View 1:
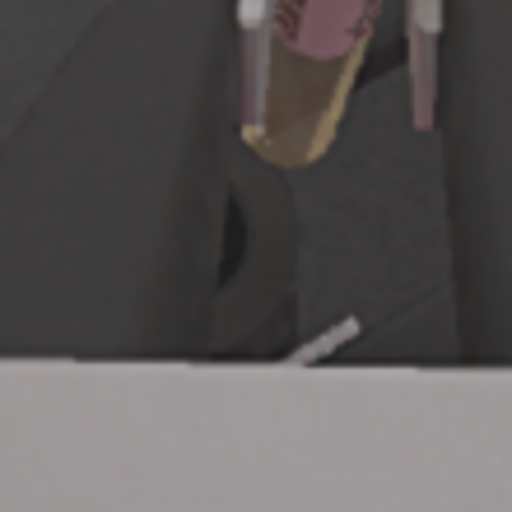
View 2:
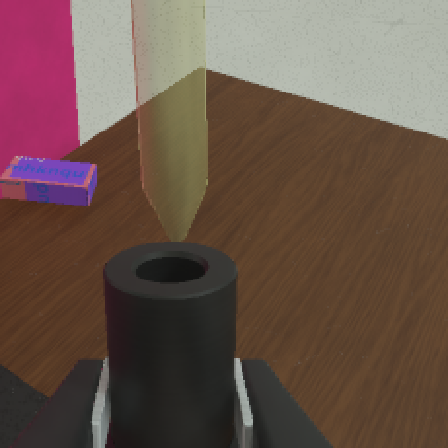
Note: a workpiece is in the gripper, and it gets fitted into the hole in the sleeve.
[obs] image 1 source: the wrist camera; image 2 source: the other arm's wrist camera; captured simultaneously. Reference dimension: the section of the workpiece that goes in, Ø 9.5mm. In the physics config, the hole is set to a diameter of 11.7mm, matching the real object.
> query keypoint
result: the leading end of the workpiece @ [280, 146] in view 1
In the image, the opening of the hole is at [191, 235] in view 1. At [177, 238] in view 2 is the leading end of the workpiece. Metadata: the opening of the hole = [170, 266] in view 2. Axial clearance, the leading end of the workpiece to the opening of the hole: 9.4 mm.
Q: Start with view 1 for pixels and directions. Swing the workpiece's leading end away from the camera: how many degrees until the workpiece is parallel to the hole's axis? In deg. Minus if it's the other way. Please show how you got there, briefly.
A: Leading end at [280, 146]
30 mm back along its center line: [313, 30]
If it were straight, that would be at [292, 31]
The difference has a component of 1.1 px away from the camera
At about 11.07 px/mm, that's 1.1 / 11.07 = 0.1 mm
Its back end leans asin(0.1 / 30) = 0° that way
So: 0
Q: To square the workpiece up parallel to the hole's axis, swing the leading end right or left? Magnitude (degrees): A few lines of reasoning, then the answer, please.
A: Leading end at [280, 146]
30 mm back along its center line: [313, 30]
If it were straight, that would be at [292, 31]
The difference has a component of 20.9 px right
At about 11.21 px/mm, that's 20.9 / 11.21 = 1.9 mm
Its back end leans asin(1.9 / 30) = 4° that way, so its leading end points left
So: right, 4°
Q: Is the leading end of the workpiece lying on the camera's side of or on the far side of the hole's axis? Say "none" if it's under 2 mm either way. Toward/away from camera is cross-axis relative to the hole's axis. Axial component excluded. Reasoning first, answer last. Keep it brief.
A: View 1: leading end at [280, 146], hole at [191, 235]
View 2: leading end at [177, 238], hole at [170, 266]
Let g be the gap along the axis, d the offset away from view 1's camera, and s the offset to the right in view 1
s ≈ 8.9 mm
In view 1 it looks 7.5 mm out along the axis: 0.27 g + 0.96 d - 0.09 s = 7.5
In view 2 it looks 4.1 mm out along the axis: 0.91 g - 0.2 d - 0.36 s = 4.1
Solving: g = 9.3 mm, d = 6.0 mm
So: far side
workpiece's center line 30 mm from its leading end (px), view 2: [168, 29]
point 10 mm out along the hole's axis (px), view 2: [169, 211]
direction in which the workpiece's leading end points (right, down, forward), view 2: [0.04, 0.92, 0.39]
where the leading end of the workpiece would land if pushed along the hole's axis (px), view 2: [177, 294]
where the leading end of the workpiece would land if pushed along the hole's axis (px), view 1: [277, 175]
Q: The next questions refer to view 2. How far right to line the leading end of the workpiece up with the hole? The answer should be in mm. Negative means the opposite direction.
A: -1.2
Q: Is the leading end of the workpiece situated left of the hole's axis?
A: no
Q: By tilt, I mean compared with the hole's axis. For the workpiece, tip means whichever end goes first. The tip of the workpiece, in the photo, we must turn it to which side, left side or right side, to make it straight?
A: left
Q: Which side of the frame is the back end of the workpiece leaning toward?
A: Left
